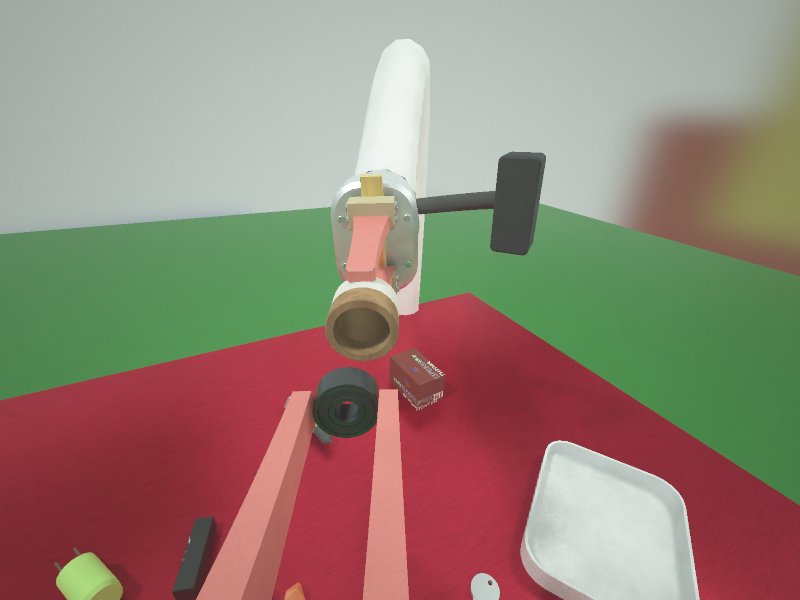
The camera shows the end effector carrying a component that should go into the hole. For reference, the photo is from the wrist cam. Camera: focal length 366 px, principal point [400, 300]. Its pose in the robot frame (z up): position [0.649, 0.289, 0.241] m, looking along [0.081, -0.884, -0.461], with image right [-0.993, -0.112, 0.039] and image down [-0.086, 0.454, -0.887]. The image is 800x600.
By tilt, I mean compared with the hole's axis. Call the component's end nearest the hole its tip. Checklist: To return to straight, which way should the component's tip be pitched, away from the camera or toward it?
The tip should be pitched 7° toward the camera.
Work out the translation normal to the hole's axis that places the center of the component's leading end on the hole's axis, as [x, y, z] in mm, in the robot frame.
[-2.6, -0.1, 8.7]
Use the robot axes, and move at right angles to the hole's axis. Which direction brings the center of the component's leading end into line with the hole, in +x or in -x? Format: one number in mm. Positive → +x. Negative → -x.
-2.6
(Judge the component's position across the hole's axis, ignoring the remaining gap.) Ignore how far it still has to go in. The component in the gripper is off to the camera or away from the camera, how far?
Away from the camera, 9.0 mm.
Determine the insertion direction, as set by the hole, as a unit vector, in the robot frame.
[0.11, -0.99, 0.02]
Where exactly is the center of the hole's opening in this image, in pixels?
[361, 332]
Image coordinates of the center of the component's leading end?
[347, 394]
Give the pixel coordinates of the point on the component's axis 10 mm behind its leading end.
[346, 411]
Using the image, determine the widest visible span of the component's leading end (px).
64
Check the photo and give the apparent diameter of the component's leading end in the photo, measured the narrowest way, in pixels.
52
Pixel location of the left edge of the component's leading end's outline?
[316, 390]
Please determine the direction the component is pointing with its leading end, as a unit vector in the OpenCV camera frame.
[-0.10, -0.38, 0.92]
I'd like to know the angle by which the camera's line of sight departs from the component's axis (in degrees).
37
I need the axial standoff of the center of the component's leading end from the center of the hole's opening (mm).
28.4
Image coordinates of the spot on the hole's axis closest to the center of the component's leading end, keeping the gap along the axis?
[354, 375]
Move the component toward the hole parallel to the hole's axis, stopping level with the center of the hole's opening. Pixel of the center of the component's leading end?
[356, 348]
